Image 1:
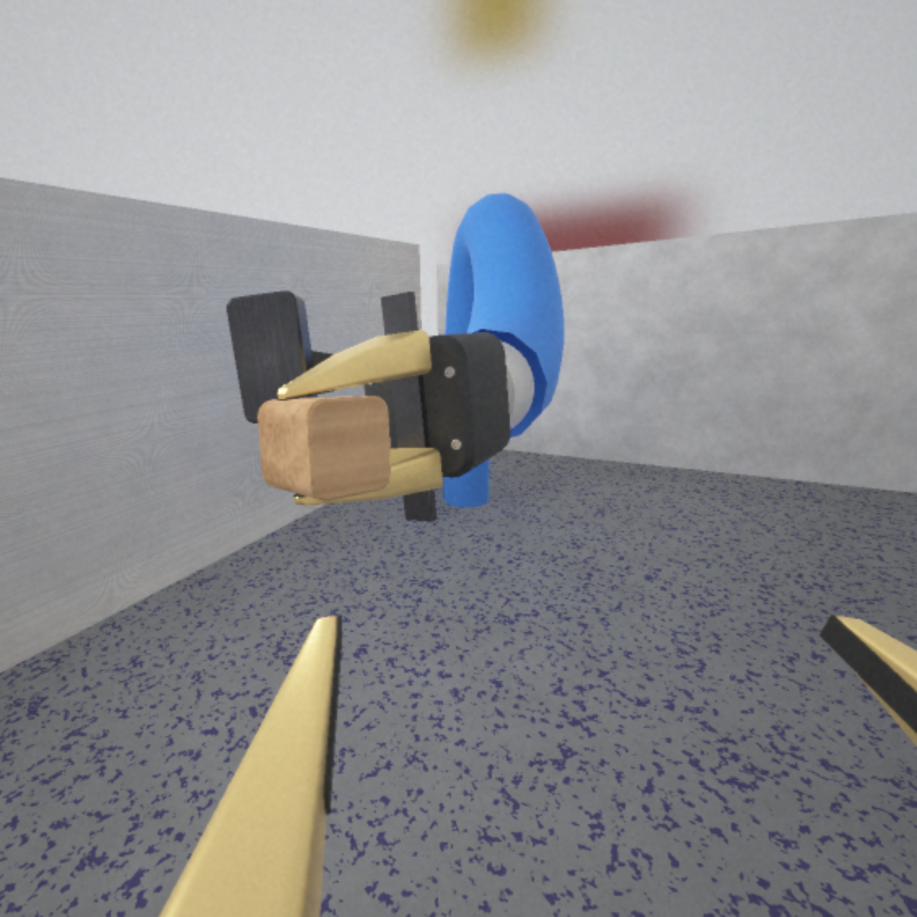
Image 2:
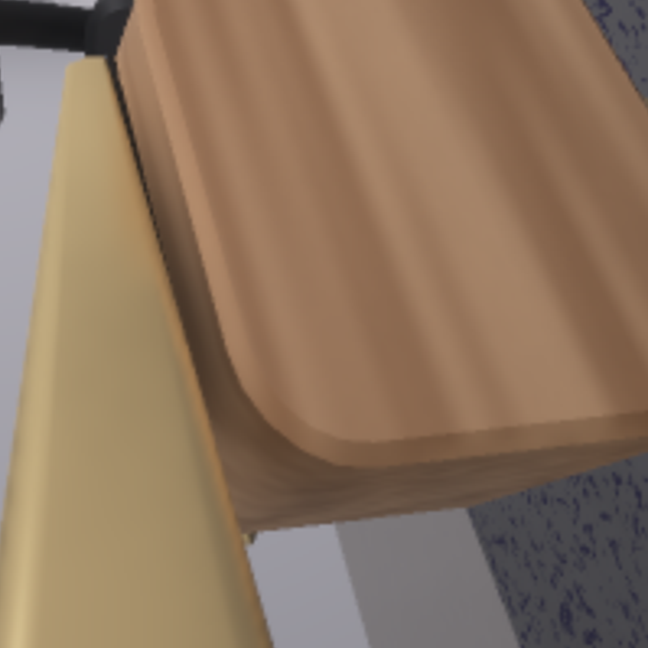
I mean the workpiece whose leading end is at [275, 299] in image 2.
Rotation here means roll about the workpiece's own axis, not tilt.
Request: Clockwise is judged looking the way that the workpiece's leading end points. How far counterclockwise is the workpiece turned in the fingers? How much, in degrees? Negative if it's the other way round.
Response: 5
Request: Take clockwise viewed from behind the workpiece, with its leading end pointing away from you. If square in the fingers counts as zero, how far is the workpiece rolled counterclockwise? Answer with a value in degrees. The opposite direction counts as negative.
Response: 5
